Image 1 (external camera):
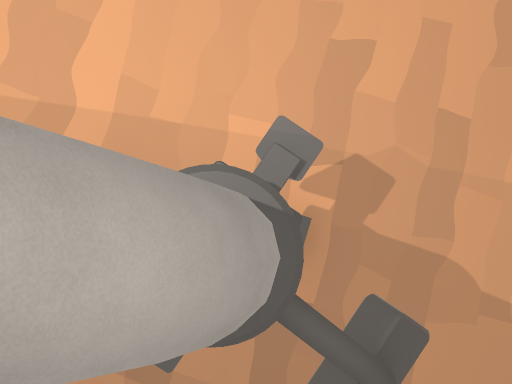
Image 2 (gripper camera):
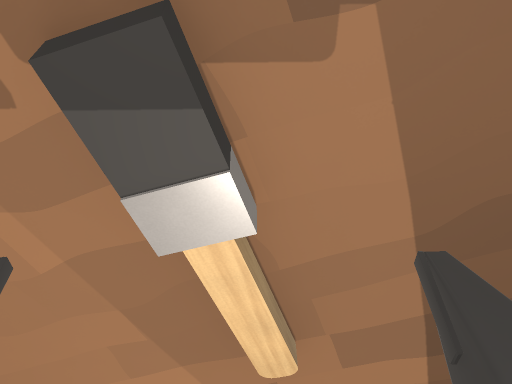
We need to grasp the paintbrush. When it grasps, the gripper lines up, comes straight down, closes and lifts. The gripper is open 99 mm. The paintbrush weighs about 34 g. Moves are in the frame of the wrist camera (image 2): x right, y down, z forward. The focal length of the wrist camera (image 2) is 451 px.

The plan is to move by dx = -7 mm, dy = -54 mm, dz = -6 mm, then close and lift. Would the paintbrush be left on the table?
Yes

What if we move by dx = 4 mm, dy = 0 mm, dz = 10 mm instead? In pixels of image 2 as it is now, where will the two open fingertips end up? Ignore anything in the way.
(45, 256) and (415, 251)
